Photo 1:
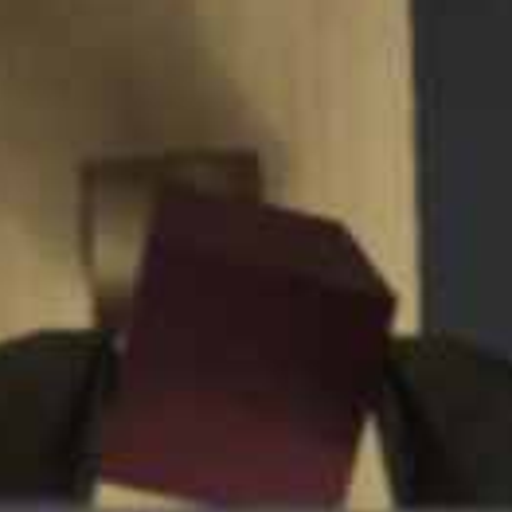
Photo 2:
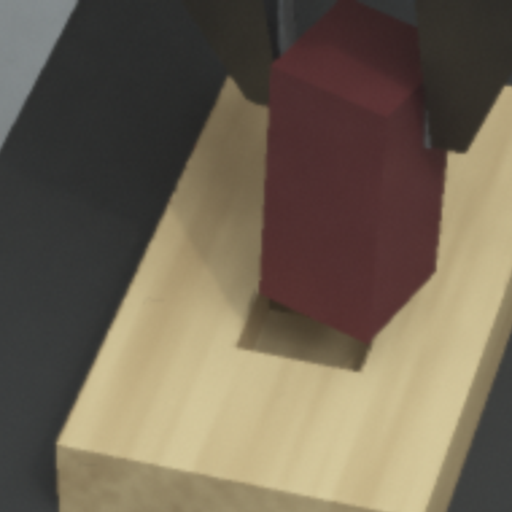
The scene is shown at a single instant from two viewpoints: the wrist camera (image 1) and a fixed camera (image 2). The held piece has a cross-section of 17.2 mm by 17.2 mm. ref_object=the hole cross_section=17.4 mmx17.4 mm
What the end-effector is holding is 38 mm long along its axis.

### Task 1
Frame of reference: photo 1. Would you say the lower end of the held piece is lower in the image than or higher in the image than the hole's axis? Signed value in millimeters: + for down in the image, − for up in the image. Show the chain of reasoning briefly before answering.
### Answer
Leading end at x=228, y=289, hole at x=173, y=247
Gap along the axis ≈ 9.6 mm
Pushed straight in, it lands at x=229, y=271
Its miss has a component of 24.5 px down in the image
Scale that way ≈ 10.08 px/mm
Offset = 24.5 / 10.08 = 2.4 mm
Final answer: 2.4

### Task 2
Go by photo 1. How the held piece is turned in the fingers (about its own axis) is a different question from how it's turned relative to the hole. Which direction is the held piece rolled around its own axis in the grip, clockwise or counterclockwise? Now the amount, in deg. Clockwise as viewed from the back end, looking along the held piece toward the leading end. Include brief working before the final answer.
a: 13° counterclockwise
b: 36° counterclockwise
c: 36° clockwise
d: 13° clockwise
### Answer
Across its leading end, its midline runs from x=137, y=267 to x=318, y=310
Square in the fingers, that would run from x=135, y=288 to x=321, y=290
So it's rolled about 13° clockwise
Final answer: d

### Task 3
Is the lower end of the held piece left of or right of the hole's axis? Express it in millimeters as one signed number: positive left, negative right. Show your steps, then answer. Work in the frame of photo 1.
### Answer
Leading end at x=228, y=289, hole at x=173, y=247
Gap along the axis ≈ 9.6 mm
Pushed straight in, it lands at x=229, y=271
Its miss has a component of 55.2 px right
Scale that way ≈ 10.2 px/mm
Offset = 55.2 / 10.2 = 5.4 mm
Final answer: -5.4

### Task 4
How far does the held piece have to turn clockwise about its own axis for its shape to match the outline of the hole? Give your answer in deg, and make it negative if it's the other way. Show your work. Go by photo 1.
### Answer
Across its leading end, its midline runs from x=137, y=267 to x=318, y=310
Matched to the hole, that would run from x=135, y=294 to x=321, y=283
So it's rolled about 17° clockwise
Final answer: -17

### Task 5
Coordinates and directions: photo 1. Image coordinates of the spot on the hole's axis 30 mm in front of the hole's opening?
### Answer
x=158, y=305

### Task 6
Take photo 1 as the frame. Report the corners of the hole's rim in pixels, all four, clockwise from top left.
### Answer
x=78, y=163, x=258, y=153, x=267, y=329, x=91, y=338

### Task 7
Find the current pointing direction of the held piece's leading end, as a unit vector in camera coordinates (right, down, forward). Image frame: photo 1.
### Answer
[-0.03, -0.21, 0.98]

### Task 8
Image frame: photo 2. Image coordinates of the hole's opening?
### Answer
x=314, y=315

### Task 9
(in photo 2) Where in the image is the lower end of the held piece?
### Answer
x=347, y=282

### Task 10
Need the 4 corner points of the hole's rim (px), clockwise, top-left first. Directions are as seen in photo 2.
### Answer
x=270, y=262, x=392, y=286, x=359, y=369, x=234, y=345

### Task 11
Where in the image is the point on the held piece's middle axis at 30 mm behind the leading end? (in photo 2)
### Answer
x=361, y=108

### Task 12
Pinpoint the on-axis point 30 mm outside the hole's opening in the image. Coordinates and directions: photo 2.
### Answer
x=317, y=143

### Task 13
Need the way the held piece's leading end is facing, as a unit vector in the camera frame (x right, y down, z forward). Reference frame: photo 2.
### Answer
[-0.02, 0.66, 0.75]

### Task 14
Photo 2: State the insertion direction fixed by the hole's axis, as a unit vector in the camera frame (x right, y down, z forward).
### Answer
[0.01, 0.67, 0.74]

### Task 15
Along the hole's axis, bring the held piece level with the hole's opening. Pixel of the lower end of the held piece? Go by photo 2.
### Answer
x=346, y=335

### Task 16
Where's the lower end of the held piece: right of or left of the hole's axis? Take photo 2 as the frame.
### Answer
Right

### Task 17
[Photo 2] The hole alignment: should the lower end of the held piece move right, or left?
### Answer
Left
